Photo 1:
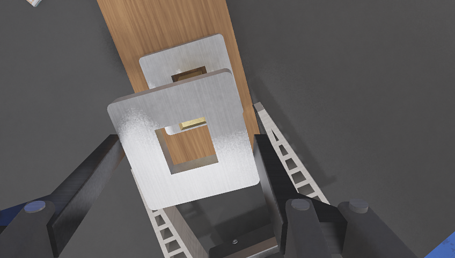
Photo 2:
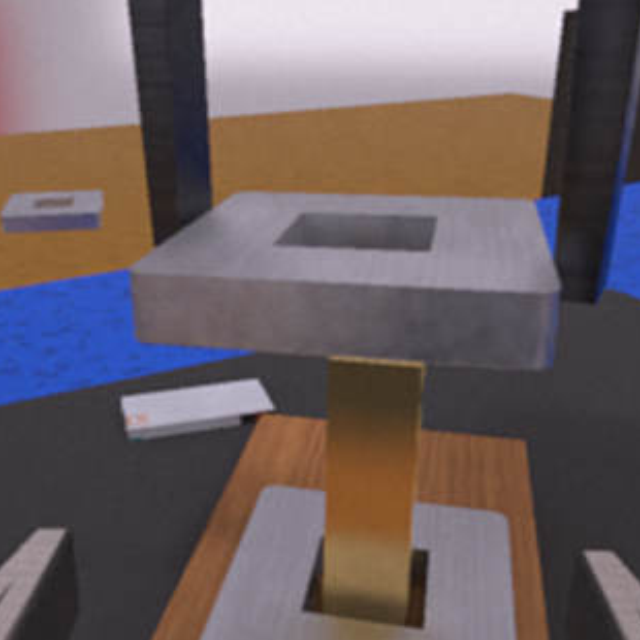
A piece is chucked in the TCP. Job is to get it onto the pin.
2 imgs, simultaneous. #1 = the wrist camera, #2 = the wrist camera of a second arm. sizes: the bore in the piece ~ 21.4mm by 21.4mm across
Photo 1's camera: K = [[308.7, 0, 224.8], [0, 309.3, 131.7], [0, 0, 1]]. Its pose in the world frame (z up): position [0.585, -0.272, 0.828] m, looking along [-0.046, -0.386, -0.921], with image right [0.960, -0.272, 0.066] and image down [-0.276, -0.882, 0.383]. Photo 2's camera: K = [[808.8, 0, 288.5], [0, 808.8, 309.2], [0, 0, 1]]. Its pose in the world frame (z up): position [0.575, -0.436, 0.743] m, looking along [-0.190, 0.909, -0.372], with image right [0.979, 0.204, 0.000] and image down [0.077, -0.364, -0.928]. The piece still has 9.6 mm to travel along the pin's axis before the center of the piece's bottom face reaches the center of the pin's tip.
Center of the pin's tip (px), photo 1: (190, 114)
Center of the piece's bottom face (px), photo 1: (189, 138)
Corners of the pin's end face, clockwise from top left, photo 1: (175, 106), (197, 100), (204, 121), (183, 127)
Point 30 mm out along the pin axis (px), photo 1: (187, 140)
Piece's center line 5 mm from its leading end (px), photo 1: (188, 142)
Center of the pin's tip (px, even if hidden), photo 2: (380, 332)
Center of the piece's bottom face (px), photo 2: (359, 291)
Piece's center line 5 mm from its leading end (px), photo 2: (359, 259)
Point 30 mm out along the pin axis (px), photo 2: (388, 146)
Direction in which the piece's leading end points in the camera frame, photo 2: [0.02, 0.94, 0.33]
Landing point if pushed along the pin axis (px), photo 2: (357, 350)
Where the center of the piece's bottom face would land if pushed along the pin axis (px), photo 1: (189, 130)
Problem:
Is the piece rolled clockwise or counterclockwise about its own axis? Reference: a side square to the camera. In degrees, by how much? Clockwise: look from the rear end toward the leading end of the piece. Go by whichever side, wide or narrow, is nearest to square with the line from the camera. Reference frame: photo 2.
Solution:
Clockwise, 8°
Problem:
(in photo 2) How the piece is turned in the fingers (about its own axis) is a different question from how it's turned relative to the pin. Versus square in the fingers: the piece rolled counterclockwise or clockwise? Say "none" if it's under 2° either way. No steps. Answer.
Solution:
Counterclockwise
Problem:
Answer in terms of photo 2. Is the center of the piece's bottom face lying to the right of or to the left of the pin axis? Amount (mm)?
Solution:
Left, 3 mm
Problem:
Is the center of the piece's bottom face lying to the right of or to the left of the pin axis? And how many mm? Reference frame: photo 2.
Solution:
Left, 3 mm
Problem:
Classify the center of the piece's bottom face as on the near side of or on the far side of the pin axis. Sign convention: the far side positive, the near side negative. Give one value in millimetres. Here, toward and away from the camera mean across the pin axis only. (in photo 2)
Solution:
-7
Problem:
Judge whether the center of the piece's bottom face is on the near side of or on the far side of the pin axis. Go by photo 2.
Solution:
Near side
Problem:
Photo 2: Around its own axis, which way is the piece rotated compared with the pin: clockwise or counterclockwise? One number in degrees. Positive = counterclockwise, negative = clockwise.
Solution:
-1
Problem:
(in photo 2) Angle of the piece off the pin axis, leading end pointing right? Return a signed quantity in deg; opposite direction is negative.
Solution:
+1
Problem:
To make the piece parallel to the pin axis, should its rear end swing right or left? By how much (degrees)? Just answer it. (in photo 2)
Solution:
Right, 1°
